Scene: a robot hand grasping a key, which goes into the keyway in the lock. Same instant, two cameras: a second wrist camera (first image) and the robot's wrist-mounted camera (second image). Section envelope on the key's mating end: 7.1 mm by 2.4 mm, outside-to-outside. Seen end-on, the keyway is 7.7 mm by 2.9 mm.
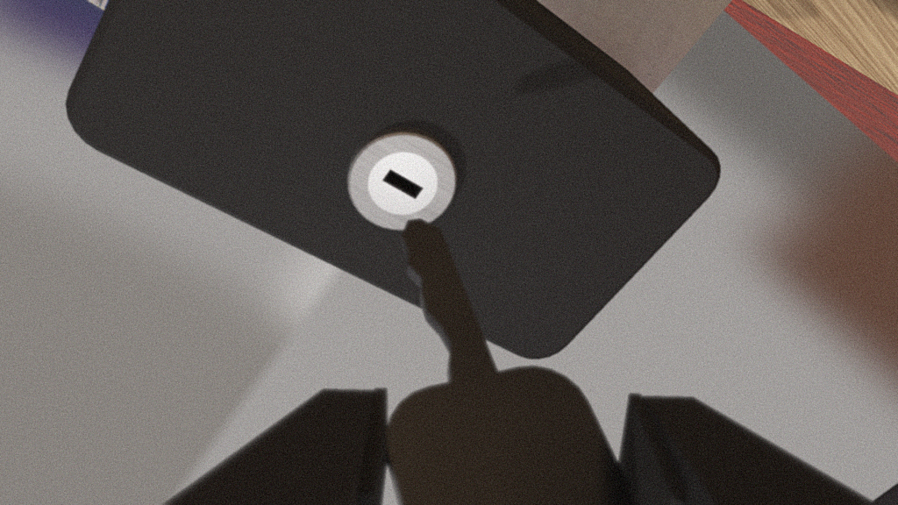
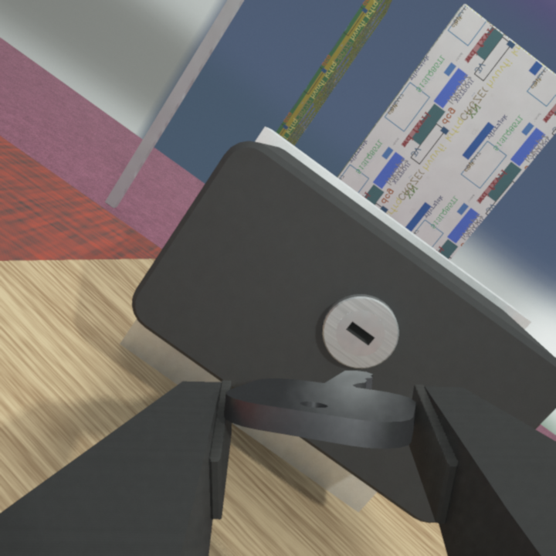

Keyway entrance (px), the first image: [402, 184]
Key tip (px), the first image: [413, 224]
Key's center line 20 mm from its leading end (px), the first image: [450, 322]
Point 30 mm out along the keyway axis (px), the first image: [415, 273]
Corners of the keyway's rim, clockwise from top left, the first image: [390, 168], [424, 187], [415, 199], [381, 180]
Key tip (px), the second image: [361, 376]
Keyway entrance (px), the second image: [360, 333]
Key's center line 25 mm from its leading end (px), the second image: [344, 390]
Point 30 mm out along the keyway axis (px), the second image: [366, 377]
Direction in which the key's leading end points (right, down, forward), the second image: [0.29, 0.07, 0.96]
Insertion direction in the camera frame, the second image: [0.11, -0.22, 0.97]
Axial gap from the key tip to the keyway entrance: 21.1 mm
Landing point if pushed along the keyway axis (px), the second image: [358, 345]
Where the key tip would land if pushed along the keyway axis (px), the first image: [404, 167]
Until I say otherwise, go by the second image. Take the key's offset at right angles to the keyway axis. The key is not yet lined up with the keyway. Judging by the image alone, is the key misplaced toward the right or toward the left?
Toward the left
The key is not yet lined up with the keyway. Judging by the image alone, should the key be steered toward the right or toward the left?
Toward the right
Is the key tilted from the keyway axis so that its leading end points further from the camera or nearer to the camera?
Further
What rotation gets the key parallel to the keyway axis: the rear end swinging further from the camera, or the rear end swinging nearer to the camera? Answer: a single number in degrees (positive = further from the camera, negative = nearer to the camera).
18
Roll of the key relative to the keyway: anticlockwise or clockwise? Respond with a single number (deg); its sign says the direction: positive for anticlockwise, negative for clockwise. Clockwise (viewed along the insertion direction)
33
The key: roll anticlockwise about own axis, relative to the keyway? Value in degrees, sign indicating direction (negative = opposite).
33
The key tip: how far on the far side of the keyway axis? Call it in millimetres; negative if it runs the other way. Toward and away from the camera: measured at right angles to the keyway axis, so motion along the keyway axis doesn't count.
3.4
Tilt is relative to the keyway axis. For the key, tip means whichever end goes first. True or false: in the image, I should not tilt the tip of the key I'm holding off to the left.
False
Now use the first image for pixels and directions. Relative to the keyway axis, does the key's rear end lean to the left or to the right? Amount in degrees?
9° right
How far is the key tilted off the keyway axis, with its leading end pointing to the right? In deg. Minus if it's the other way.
-9
